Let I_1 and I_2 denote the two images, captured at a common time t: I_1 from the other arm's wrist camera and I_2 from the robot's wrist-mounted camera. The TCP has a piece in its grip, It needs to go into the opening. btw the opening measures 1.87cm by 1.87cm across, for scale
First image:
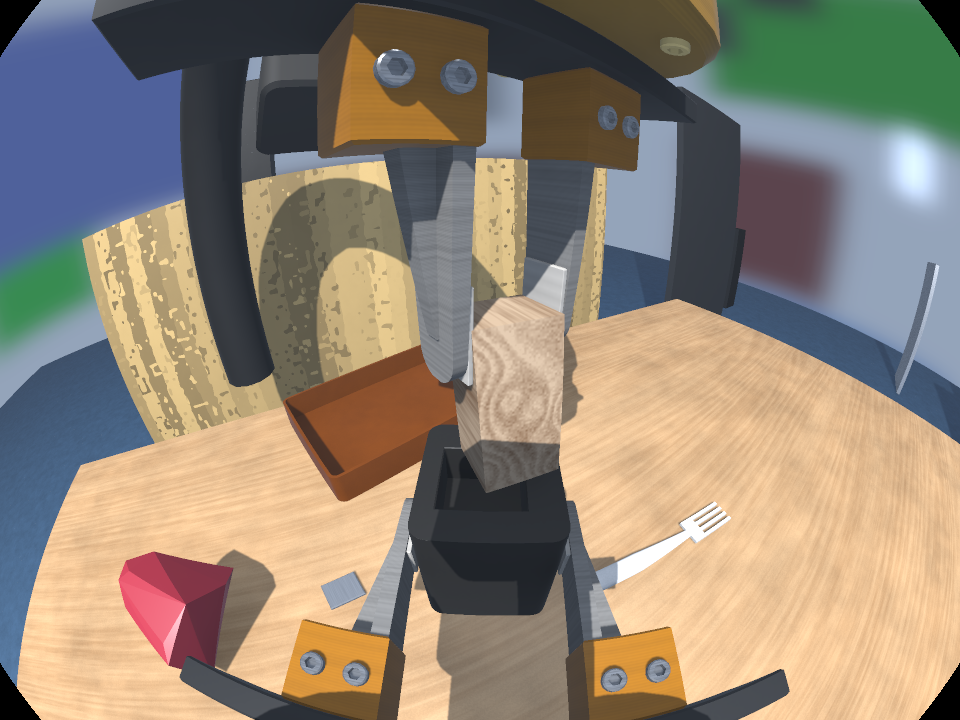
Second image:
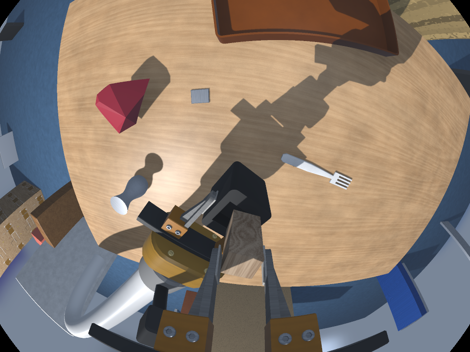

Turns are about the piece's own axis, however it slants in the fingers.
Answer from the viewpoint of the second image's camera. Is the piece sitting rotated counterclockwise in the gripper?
no
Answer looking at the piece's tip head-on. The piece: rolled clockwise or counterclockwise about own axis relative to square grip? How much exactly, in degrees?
17 deg counterclockwise
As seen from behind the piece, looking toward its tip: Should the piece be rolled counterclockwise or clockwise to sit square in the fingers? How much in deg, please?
17 deg counterclockwise
